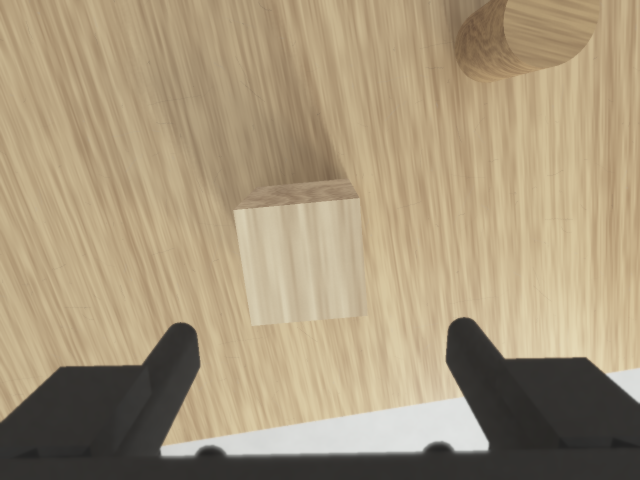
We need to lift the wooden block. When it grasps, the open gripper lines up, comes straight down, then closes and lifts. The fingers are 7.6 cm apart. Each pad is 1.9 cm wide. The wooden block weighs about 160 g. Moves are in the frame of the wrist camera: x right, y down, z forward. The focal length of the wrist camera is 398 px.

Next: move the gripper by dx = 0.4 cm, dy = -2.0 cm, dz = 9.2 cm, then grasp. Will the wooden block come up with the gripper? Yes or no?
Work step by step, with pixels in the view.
Open fingertips: (258, 263) and (399, 261)
Their height above the table: 5.6 cm
Way in: a finger hits the wooden block at (245, 260).
Answer: No

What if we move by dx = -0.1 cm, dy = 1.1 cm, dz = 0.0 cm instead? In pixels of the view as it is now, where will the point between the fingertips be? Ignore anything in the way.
(319, 379)

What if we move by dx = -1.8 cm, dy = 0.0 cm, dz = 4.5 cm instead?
(278, 317)

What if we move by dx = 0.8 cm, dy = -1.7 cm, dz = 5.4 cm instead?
(339, 275)
